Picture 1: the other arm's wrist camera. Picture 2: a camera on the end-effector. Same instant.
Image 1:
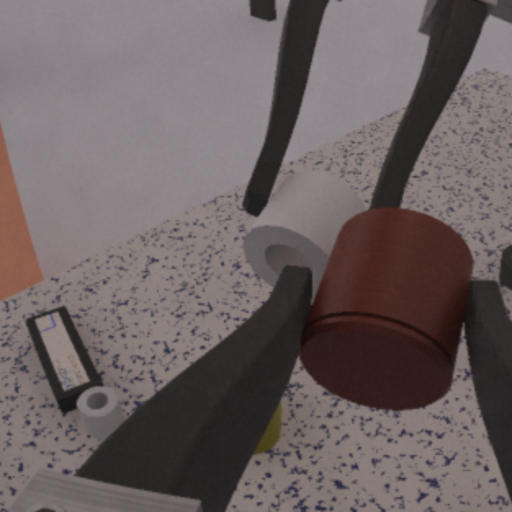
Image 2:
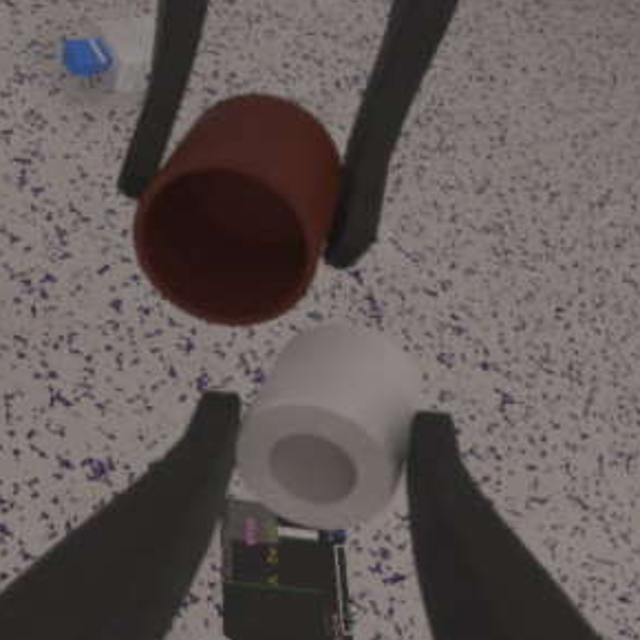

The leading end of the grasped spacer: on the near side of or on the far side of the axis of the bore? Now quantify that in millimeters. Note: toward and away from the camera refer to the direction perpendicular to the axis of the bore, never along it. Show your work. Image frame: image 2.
Image 2: leading end at (347, 389), bore at (223, 246)
Image 1: leading end at (289, 264), bore at (404, 257)
Let g be the gap along the axis, d the offset away from image 2's camera, and s the offset to the right in image 2
s ≈ 25.5 mm
In image 2 it looks 12.1 mm out along the axis: 0.53 g + 0.84 d - 0.14 s = 12.1
In image 1 it looks -8.8 mm out along the axis: 0.77 g - 0.64 d - 0.01 s = -8.8
Solving: g = 2.9 mm, d = 16.8 mm
Answer: far side, 16.8 mm
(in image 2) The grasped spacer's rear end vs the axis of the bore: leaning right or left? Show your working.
Leading end at (347, 389)
20 mm back along its center line: (313, 466)
If it were straight, that would be at (330, 471)
The difference has a component of 17.2 px left
At about 6.91 px/mm, that's 17.2 / 6.91 = 2.5 mm
Its rear end leans asin(2.5 / 20) = 7° that way, so its leading end points right
Answer: left
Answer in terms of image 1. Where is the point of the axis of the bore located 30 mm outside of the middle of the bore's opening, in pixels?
(428, 165)
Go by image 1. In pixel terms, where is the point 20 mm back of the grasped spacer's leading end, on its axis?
(323, 209)
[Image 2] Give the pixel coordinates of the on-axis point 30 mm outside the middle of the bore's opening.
(169, 357)
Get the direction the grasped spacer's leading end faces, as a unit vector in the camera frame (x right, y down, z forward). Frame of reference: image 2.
[0.27, -0.39, 0.88]
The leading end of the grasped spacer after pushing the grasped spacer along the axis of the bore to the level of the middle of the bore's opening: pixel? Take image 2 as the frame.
(349, 379)
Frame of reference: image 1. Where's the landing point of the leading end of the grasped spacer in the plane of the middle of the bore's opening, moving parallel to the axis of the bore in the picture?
(285, 273)
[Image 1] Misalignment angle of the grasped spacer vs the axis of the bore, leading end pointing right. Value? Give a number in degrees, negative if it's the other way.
-7
